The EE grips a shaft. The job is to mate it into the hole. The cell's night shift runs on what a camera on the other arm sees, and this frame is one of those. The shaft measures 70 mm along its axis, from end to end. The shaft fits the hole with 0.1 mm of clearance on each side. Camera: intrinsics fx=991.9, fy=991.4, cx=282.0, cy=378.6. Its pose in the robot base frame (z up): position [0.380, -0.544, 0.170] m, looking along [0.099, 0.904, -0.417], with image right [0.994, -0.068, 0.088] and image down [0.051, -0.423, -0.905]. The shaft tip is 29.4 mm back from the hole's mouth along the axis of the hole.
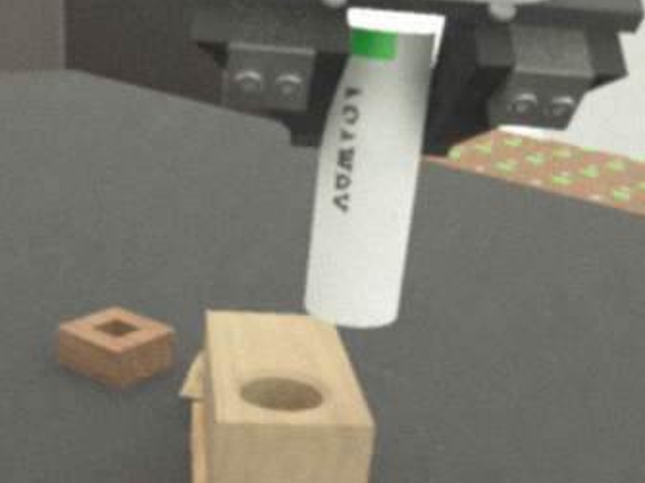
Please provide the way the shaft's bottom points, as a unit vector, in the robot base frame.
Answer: [0.00, 0.00, -1.00]
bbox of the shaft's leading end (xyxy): [304, 293, 396, 326]
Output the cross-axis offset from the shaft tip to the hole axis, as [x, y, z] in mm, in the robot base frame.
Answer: [-14.6, 11.7, 0.0]
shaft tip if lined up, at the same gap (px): (291, 290)
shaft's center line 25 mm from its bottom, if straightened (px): (362, 215)
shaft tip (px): (350, 309)
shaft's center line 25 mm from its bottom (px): (362, 215)
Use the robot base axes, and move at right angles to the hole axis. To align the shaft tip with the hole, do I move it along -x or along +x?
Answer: -x
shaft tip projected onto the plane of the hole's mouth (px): (337, 410)
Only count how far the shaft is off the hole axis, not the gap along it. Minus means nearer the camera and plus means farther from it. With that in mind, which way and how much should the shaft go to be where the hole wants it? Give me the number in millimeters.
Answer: +9.5 mm
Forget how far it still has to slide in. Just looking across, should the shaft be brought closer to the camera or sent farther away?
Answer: farther away
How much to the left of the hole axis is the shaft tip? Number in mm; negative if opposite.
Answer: -16.1
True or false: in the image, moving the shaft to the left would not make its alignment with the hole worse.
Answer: True
